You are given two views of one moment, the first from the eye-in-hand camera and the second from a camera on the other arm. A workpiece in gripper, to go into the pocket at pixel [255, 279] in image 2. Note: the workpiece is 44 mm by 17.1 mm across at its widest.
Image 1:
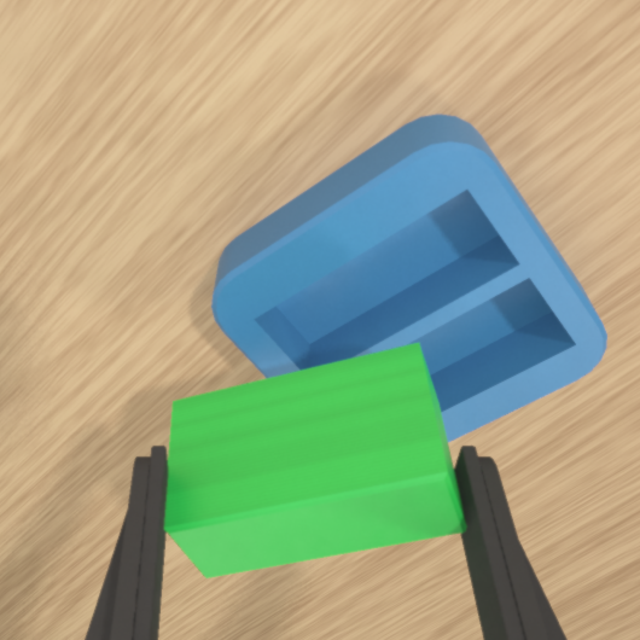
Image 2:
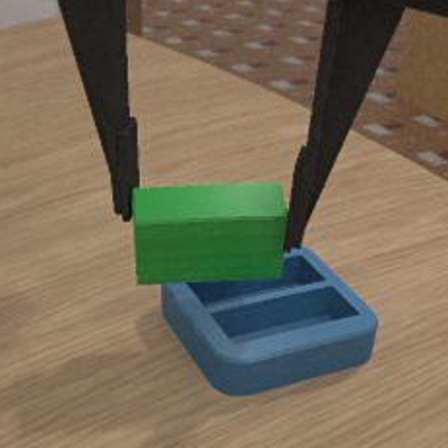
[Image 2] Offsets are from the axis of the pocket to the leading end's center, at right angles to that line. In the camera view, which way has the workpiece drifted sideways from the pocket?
To the left

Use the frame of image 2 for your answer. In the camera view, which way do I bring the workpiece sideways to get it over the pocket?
To the right

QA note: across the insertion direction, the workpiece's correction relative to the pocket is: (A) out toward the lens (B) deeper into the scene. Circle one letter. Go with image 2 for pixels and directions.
B

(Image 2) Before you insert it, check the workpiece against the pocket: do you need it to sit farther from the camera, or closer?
Farther

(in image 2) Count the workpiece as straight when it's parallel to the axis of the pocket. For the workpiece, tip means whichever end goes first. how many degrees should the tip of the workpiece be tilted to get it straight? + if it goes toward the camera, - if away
+12°

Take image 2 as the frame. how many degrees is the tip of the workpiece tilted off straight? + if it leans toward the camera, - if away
-12°

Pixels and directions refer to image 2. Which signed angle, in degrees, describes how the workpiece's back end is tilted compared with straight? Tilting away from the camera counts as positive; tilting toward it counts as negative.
-12°

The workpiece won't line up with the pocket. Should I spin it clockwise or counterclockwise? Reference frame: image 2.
Spin it 18° counterclockwise.

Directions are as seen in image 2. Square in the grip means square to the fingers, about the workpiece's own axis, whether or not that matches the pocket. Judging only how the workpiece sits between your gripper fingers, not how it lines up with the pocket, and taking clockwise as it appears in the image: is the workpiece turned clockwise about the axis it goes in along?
No

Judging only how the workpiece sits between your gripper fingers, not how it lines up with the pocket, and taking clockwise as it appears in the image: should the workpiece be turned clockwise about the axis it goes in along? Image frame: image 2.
Yes

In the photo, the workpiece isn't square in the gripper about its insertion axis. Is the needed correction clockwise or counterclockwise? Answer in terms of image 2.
Clockwise
